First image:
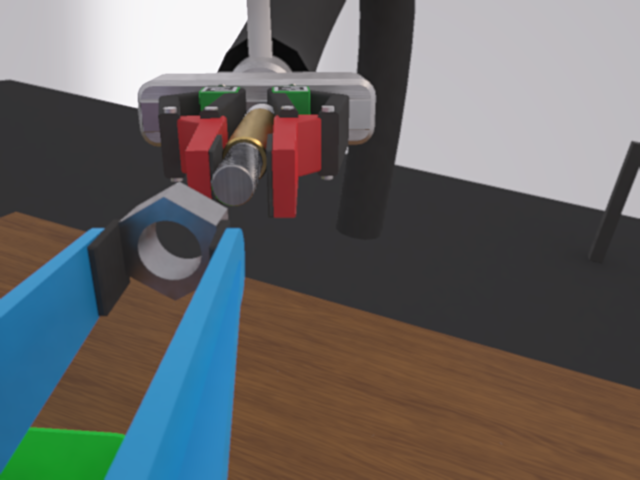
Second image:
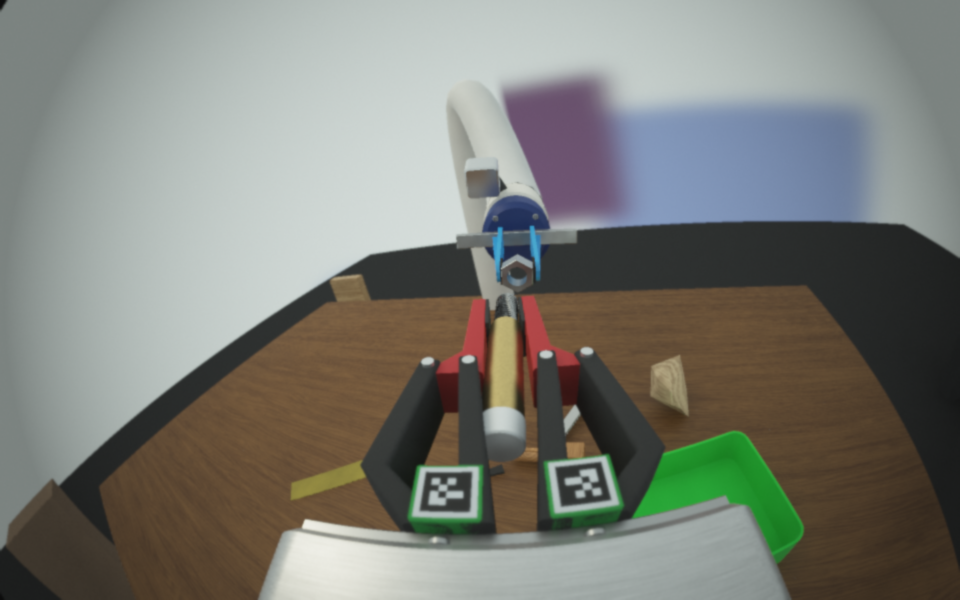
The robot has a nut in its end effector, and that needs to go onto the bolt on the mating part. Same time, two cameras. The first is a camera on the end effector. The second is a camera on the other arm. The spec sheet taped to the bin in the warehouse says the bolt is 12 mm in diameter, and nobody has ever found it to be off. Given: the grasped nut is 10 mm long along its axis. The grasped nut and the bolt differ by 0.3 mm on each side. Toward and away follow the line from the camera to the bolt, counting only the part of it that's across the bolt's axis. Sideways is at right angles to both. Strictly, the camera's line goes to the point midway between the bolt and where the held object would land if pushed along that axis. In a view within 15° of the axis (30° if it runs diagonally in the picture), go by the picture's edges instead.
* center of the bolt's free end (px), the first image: (232, 186)
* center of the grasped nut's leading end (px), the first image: (184, 232)
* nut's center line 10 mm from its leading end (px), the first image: (170, 250)
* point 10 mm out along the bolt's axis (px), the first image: (227, 197)
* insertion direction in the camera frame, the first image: [0.00, -0.39, 0.92]
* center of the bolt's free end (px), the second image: (507, 302)
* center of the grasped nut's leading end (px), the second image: (517, 276)
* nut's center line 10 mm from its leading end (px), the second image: (518, 270)
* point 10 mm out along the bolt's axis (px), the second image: (507, 294)
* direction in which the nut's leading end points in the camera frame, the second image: [-0.14, 0.45, -0.88]
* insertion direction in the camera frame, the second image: [-0.06, 0.45, -0.89]
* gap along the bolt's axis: 34.9 mm
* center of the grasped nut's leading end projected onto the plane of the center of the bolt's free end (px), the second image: (517, 302)
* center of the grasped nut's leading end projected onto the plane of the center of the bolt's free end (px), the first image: (211, 186)
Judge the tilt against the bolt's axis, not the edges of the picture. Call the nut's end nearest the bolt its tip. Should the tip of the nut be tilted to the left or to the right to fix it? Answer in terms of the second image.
The tip should be tilted to the right.
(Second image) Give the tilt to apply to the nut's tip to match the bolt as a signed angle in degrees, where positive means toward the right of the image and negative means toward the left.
+4°
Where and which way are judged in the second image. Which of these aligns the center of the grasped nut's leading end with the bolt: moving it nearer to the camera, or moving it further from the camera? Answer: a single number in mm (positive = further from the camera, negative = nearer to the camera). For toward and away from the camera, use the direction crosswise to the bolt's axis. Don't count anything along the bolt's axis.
0.3
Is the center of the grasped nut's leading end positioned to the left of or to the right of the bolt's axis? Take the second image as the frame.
right
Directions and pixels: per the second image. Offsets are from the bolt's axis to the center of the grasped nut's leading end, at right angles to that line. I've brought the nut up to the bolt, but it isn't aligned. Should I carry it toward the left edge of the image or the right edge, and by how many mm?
The left edge, 5.6 mm
